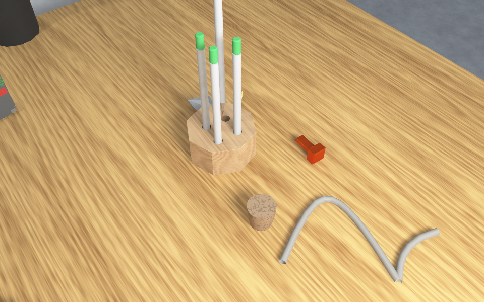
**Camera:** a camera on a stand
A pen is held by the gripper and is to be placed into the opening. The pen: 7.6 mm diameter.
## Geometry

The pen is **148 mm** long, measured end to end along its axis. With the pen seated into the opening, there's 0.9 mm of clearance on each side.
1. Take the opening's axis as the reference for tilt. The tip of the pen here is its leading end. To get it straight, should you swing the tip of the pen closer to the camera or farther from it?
farther
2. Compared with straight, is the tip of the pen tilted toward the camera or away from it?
The tip is tilted 2° toward the camera.
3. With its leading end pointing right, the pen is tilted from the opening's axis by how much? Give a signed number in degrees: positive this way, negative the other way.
0
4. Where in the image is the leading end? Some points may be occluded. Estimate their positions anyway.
(222, 113)
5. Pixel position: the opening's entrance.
(225, 118)
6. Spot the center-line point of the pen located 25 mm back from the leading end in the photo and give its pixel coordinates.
(221, 95)
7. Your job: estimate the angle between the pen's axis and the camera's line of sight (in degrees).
48
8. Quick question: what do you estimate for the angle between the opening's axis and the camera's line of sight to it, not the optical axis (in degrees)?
45
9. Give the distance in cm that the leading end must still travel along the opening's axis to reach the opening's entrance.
0.61 cm
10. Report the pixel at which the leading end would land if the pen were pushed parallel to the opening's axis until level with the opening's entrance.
(222, 117)
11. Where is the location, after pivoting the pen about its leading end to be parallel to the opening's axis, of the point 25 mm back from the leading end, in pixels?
(221, 95)
